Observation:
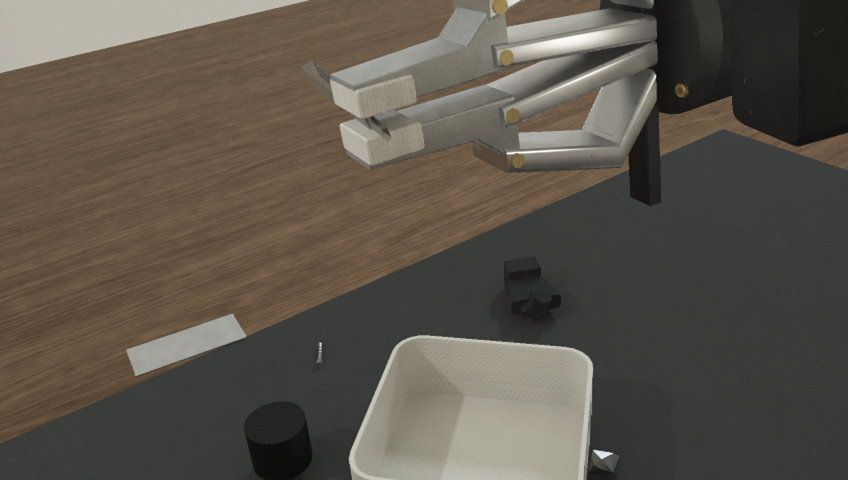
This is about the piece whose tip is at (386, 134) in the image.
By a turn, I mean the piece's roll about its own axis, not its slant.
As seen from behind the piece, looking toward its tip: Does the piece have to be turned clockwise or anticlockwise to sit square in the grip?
anticlockwise
